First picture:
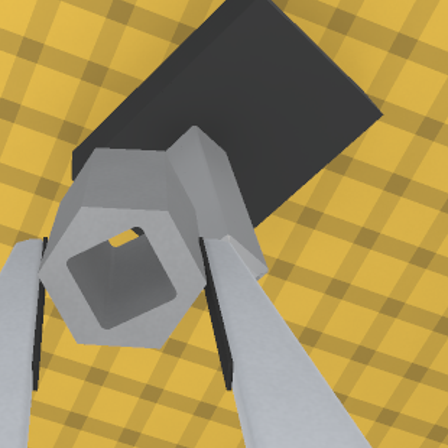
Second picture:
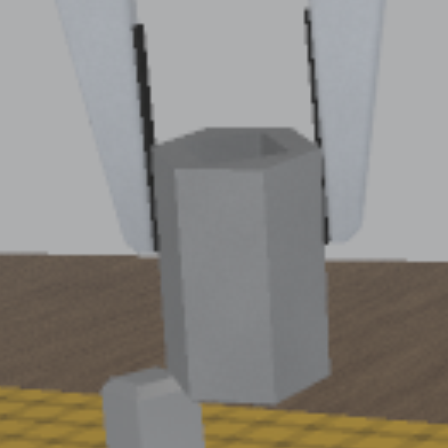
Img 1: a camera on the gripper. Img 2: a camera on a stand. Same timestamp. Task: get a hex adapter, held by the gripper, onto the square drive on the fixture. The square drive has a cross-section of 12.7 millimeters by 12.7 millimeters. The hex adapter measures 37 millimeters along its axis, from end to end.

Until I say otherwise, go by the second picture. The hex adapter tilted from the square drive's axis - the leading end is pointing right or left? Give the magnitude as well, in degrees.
Left, 2°
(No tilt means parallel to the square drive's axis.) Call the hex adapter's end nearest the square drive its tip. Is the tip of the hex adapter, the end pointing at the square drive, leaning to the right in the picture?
No
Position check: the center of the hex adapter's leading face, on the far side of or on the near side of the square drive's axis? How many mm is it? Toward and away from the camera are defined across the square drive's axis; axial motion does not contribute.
Near side, 23.3 mm
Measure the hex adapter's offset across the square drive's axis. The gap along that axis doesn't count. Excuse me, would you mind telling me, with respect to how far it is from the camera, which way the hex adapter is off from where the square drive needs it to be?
Too near the camera
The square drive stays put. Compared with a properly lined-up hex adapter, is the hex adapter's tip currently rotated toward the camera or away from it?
The tip is rotated 10° away from the camera.
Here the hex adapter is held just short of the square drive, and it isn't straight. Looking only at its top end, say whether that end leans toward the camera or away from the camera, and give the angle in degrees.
Toward the camera, 10°
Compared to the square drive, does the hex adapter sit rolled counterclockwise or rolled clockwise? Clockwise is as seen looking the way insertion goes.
Clockwise
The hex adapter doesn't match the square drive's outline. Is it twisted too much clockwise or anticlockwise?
clockwise
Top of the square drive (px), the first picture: [228, 276]
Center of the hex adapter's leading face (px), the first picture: [127, 205]
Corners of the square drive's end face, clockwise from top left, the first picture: [192, 277], [229, 244], [264, 275], [227, 307]
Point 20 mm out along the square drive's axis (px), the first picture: [244, 334]
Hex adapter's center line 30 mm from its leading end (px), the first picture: [122, 263]
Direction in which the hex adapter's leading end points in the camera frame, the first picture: [0.07, -0.23, 0.97]
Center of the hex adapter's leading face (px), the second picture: [247, 373]
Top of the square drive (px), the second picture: [148, 375]
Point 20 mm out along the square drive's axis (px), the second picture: [136, 260]
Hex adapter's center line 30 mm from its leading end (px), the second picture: [236, 189]
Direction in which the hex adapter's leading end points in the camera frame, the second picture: [0.07, 0.96, 0.29]
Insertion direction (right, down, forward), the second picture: [0.10, 0.99, 0.11]
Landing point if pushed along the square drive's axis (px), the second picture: [250, 401]
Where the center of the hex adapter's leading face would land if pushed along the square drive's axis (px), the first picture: [126, 194]
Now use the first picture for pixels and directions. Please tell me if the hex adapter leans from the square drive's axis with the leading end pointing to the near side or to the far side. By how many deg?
Far side, 10°
